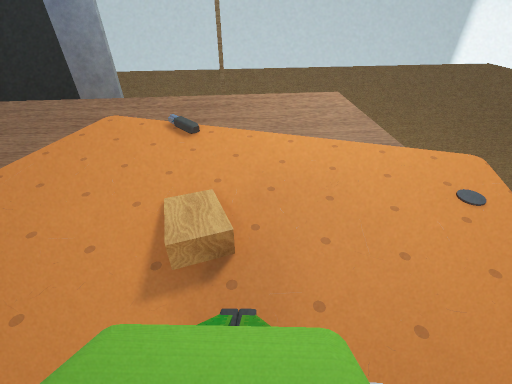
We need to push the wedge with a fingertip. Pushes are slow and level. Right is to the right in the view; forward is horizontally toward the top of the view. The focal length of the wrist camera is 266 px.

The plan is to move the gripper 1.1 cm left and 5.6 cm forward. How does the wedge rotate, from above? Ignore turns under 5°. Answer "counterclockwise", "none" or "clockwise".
counterclockwise

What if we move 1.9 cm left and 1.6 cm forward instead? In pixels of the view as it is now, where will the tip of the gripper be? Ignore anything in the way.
(204, 286)

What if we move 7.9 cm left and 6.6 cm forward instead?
(126, 223)
